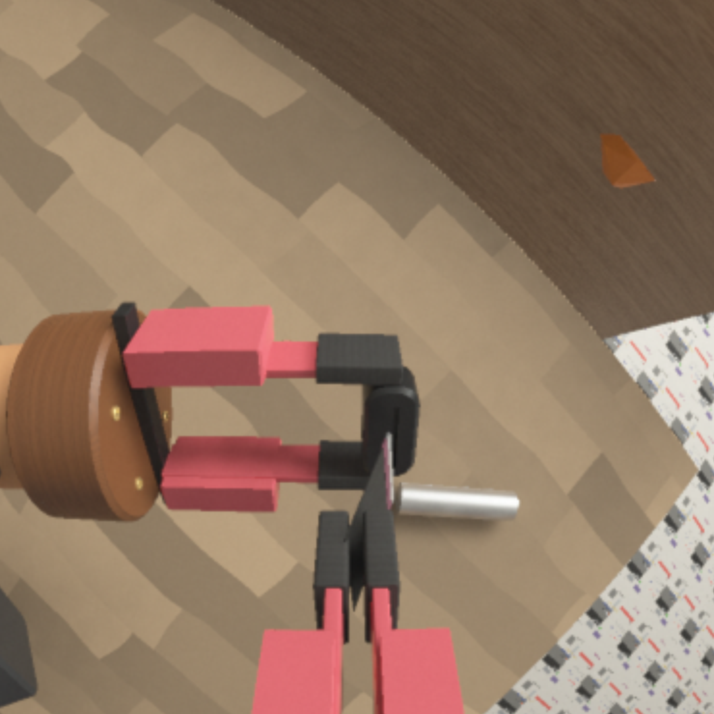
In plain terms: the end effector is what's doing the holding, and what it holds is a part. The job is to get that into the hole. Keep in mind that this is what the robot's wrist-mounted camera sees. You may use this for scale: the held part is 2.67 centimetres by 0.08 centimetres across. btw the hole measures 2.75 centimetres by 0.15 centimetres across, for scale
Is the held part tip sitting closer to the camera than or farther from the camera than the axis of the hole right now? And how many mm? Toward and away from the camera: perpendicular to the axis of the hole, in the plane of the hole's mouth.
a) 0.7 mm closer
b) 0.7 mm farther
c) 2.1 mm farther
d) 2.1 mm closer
c
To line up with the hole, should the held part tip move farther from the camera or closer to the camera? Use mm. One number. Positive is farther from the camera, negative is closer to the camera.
-2.1
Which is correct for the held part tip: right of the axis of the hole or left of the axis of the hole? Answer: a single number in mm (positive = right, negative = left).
-2.7
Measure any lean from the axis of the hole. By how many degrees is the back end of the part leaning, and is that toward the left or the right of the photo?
15°, toward the left.
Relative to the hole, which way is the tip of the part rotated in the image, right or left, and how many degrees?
Right, 15 degrees
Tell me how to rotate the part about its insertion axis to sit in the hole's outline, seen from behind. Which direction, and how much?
Clockwise, 6 degrees
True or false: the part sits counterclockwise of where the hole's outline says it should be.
True.
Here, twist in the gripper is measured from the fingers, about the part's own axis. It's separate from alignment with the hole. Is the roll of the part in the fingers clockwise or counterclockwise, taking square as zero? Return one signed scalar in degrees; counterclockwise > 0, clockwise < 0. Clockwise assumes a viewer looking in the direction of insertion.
+4
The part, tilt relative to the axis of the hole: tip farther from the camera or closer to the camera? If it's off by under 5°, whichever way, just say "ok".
Farther
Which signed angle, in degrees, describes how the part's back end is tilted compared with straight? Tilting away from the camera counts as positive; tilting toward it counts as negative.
-12°
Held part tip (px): x=390, y=466
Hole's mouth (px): x=394, y=439
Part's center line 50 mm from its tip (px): x=353, y=566
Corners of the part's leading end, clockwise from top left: x=387, y=433, x=390, y=433, x=393, y=497, x=391, y=497
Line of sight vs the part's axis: 35°
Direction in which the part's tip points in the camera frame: [0.25, -0.52, 0.82]
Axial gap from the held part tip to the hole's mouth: 11.2 mm
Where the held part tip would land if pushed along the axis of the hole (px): x=388, y=445
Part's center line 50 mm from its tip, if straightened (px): x=405, y=590
